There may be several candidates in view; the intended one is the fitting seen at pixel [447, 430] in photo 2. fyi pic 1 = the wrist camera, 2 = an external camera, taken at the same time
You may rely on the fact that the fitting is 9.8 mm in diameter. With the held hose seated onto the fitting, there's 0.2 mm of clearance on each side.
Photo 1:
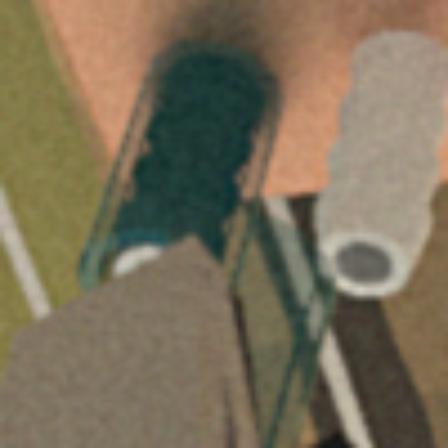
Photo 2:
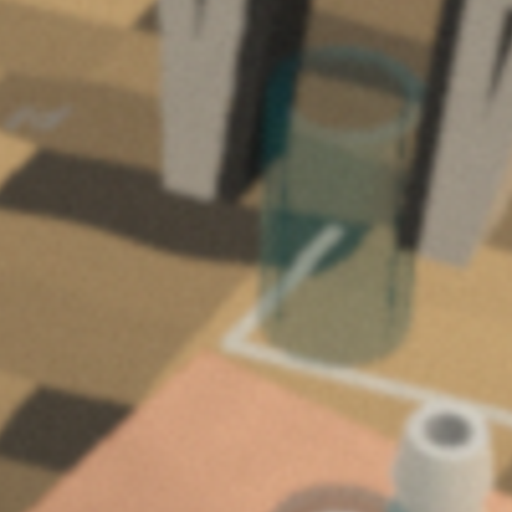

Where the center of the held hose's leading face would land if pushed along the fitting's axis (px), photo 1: (275, 175)

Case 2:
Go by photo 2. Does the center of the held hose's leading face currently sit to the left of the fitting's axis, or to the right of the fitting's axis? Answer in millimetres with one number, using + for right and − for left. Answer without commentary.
-11

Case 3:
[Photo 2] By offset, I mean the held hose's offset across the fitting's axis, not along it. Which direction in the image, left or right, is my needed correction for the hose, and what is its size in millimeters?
Right, 11 mm

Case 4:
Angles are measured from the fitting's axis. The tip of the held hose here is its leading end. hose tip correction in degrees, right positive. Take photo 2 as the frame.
-2.0
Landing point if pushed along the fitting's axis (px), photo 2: (325, 411)
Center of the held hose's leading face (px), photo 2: (334, 319)
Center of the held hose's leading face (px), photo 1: (249, 274)
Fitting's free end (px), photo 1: (363, 263)
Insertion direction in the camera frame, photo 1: [0.26, -0.64, 0.72]
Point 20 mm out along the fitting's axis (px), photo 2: (469, 272)
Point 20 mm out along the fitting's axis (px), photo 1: (325, 446)
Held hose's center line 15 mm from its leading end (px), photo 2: (341, 194)

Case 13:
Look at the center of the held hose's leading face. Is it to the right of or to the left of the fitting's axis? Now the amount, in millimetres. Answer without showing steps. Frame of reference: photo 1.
9 mm left

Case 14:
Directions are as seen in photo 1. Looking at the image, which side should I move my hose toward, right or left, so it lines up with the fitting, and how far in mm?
Right, 9 mm
